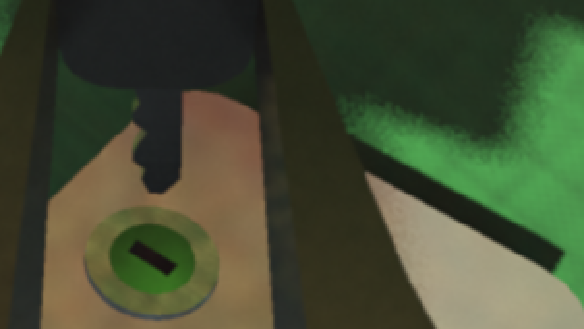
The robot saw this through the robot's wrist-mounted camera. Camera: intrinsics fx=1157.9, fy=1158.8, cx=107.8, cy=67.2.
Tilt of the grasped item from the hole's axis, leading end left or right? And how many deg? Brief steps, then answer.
Leading end at x=156, y=188
30 mm back along its center line: x=156, y=14
If it were straight, that would be at x=186, y=12
The difference has a component of 28.8 px left
At about 8.98 px/mm, that's 28.8 / 8.98 = 3.2 mm
Its rear end leans asin(3.2 / 30) = 6° that way, so its leading end points right
Final answer: right, 6°
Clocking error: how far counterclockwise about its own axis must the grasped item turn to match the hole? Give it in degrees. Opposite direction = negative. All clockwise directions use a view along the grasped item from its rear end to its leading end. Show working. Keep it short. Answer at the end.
Across its leading end, its midline runs from x=149, y=188 to x=163, y=188
Matched to the hole, that would run from x=150, y=185 to x=162, y=191
So it's rolled about 34° counterclockwise
Final answer: -34
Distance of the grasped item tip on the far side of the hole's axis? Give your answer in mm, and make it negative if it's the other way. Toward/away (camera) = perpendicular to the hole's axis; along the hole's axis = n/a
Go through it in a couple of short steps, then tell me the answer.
Leading end at x=156, y=188, hole at x=152, y=258
Gap along the axis ≈ 16.9 mm
Pushed straight in, it lands at x=143, y=267
Its miss has a component of 11.2 px to the near side
Scale that way ≈ 5.73 px/mm
Offset = 11.2 / 5.73 = 2.0 mm
Final answer: -2.0
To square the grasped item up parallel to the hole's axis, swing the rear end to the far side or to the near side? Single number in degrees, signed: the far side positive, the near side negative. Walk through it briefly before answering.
If it were straight, the grasped item would be seen about 41° from end-on
It's seen about 40° from end-on
Its rear end leans 41 - 40 = 1° to the near side, so its leading end points to the far side
Final answer: +1
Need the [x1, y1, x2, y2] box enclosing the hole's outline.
[126, 239, 178, 277]
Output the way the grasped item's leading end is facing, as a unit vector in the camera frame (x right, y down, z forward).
[0.03, 0.72, 0.70]
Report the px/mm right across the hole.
7.1
